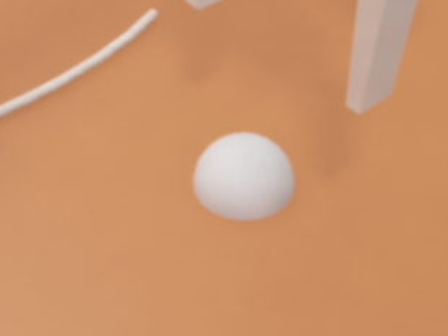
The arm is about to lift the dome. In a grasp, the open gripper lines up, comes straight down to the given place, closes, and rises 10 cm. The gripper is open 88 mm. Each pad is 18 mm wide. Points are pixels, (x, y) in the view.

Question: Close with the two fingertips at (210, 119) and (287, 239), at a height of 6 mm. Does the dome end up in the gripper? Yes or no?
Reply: Yes
